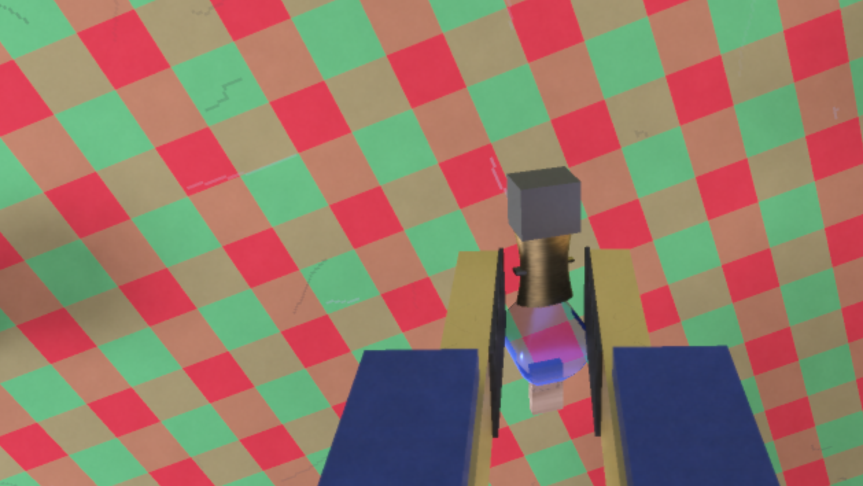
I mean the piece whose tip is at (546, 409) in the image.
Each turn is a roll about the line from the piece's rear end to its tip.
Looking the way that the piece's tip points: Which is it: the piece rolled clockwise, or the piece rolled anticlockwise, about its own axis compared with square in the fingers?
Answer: Anticlockwise
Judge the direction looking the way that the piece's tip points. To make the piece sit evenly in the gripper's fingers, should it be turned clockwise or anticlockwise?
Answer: Clockwise
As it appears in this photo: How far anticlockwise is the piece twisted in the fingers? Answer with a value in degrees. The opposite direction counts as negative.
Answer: 18
